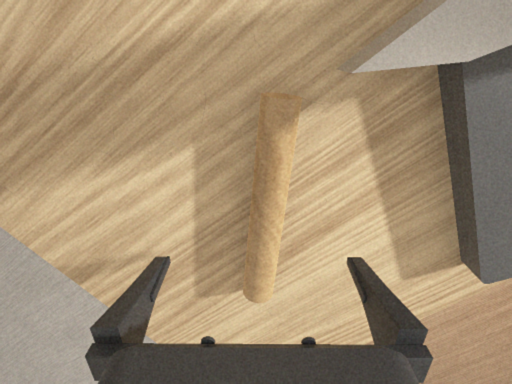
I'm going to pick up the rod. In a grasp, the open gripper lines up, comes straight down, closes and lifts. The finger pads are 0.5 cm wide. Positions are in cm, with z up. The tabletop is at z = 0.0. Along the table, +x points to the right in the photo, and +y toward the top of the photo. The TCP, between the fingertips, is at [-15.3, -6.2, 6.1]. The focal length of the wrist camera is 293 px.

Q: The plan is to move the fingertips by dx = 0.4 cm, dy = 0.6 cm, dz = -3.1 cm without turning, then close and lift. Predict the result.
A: The fingers miss it, and close on air.

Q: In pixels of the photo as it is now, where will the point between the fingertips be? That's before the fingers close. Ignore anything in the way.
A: [265, 219]

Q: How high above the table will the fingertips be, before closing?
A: 3.0 cm
